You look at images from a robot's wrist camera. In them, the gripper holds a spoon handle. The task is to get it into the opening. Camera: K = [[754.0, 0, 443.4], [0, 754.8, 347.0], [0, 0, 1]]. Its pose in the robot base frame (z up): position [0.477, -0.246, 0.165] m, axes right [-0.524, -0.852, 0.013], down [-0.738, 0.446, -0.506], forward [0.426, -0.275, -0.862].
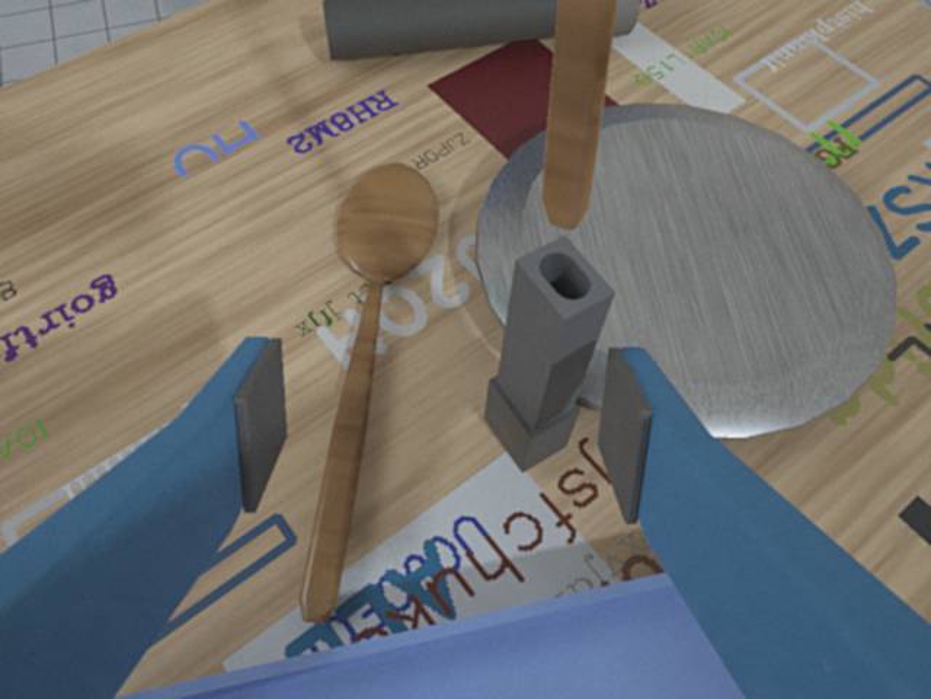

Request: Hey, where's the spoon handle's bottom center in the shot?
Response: (562, 223)
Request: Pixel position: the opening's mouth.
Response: (564, 275)
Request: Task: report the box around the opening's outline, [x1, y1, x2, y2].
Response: [538, 252, 591, 299]
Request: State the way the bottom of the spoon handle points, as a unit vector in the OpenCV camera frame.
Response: [0.00, 0.77, 0.64]
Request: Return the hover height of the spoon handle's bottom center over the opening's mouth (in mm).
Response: 8 mm
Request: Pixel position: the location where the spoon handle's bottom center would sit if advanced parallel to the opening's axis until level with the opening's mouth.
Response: (555, 255)
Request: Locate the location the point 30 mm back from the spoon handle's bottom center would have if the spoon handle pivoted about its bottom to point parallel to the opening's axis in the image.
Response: (598, 67)
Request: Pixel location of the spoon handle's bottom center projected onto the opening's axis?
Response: (572, 244)
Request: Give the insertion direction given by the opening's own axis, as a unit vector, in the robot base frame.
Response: [0.00, 0.00, -1.00]
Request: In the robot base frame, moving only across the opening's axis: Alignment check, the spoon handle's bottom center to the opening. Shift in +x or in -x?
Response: -x
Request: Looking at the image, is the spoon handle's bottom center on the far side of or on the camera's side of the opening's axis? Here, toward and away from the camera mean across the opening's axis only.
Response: Far side
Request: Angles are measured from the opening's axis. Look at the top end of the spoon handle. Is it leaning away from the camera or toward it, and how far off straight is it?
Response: Away from the camera, 19 degrees
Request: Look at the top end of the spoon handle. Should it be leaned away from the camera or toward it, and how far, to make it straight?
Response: Toward the camera, 19 degrees
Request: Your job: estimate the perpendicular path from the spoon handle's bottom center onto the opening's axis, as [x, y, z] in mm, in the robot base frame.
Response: [-4.2, 1.1, 0.0]
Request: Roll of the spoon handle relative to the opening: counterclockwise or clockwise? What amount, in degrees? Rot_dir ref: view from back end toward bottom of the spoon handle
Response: Counterclockwise, 21 degrees
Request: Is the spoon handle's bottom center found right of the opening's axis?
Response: No
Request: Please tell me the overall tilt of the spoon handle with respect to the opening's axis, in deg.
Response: 20 degrees
